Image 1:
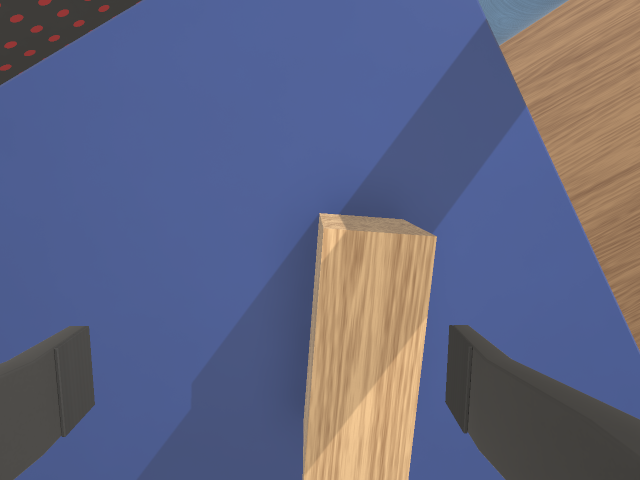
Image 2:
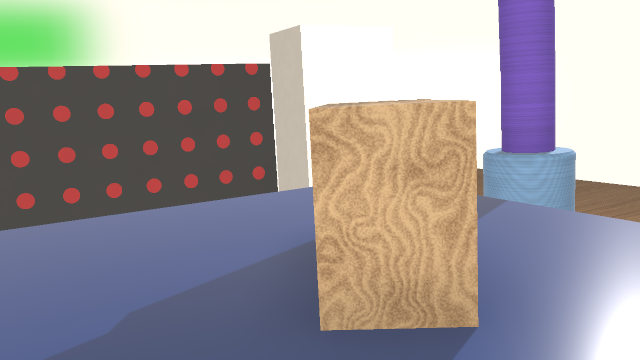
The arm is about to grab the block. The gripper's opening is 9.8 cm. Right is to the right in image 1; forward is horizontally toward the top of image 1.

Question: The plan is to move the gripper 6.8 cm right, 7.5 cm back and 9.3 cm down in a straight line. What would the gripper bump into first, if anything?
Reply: Nothing
